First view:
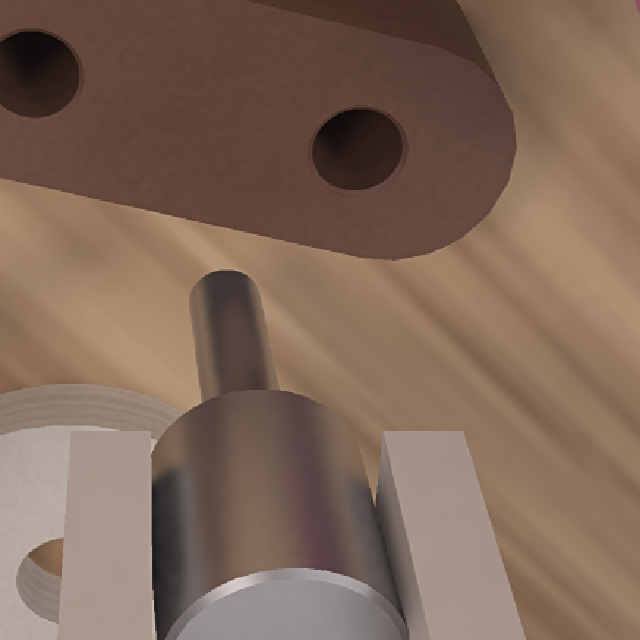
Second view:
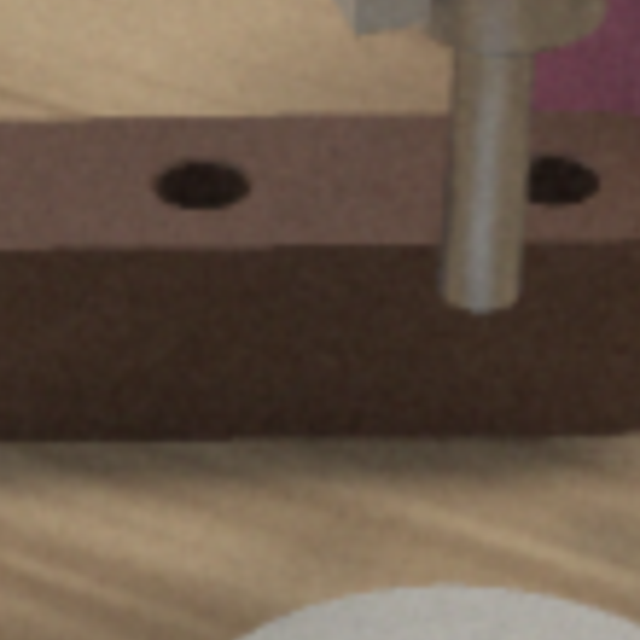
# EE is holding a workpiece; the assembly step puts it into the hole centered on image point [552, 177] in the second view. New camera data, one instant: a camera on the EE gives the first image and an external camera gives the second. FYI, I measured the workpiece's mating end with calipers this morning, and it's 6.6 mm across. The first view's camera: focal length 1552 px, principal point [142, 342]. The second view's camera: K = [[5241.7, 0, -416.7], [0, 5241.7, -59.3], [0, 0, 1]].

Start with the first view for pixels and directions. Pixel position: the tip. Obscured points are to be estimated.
[224, 300]
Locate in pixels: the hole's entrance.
[357, 152]
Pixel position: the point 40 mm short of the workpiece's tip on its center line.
[273, 593]
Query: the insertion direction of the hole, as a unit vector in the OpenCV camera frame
[0.00, -0.54, 0.84]
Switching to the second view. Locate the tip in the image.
[478, 288]
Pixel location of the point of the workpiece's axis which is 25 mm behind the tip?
[495, 18]
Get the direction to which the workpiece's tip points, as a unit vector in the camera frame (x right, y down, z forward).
[0.03, 0.88, 0.48]
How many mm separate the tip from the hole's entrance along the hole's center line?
0.3 mm
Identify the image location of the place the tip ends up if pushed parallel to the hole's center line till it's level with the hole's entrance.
[478, 291]
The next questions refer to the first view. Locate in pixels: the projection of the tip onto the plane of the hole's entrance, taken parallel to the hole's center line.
[224, 299]
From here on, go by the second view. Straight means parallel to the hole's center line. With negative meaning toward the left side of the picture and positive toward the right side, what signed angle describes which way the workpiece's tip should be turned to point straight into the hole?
+2.3°
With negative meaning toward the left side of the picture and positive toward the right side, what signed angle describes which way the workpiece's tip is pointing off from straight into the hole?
-2.3°
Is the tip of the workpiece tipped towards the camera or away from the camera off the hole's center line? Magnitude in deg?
towards, 0.7°
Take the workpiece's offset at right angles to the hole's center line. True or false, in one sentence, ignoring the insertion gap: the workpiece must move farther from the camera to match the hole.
True, it must move farther from the camera.
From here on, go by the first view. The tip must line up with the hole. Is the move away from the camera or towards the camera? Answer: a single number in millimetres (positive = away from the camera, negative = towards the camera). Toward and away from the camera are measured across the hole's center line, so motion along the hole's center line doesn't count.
-12.5
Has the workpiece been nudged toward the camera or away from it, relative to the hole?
Away from it
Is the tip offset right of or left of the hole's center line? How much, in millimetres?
left, 13.9 mm
